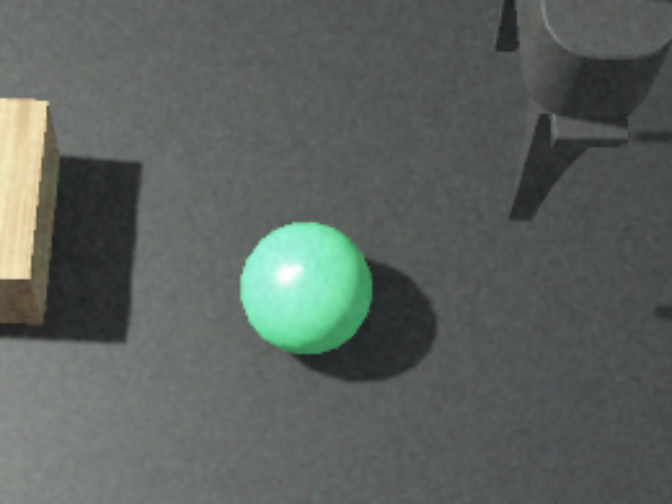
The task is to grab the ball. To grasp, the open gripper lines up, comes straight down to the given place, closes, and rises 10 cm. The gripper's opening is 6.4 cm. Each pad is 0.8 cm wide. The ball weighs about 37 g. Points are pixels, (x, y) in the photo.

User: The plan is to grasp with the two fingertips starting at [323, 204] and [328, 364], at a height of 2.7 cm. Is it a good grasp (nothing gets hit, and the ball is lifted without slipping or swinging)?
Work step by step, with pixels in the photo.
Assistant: Way in: clear.
The fingers overlap it by 2.2 cm from their tips.
Width at the pads: 4.7 cm
Once gripped, the pads press on it about 15° from head-on.
Weight: about 37 g
Center of mass: [306, 288], 0.7 cm horizontally from the middle of where it's gripped
The pads can hold that.
Answer: Yes
